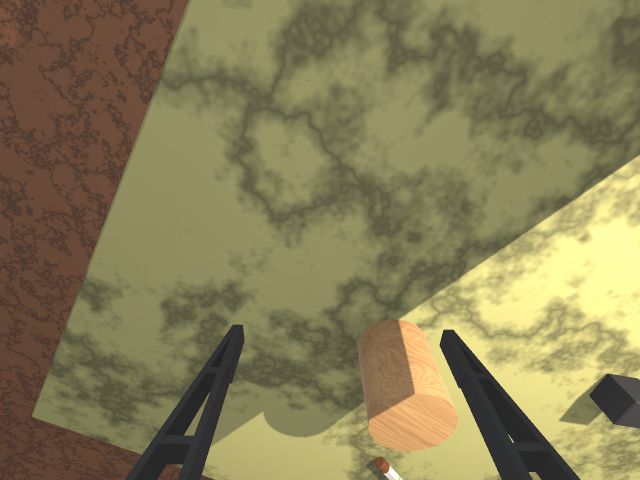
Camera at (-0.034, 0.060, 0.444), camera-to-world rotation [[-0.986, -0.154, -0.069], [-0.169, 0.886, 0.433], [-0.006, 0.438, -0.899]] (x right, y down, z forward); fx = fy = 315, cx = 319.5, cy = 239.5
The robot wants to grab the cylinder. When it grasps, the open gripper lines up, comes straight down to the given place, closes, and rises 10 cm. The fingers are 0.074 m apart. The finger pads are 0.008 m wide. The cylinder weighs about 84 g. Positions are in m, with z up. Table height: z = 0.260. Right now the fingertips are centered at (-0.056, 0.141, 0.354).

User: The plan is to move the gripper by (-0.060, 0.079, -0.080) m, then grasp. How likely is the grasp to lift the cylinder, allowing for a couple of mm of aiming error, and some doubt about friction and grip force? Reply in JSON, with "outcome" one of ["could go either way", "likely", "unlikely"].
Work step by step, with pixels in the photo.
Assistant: Open fingertips: (344, 349) and (446, 351)
Their height above the table: 0.014 m
Way in: clear.
The fingers overlap it by 0.049 m from their tips.
Width at the pads: 0.050 m
Once gripped, the pads press on it about 15° from head-on.
Weight: about 84 g
Center of mass: (401, 380), 0.010 m horizontally from the middle of where it's gripped
The pads can hold that.
Answer: {"outcome": "likely"}
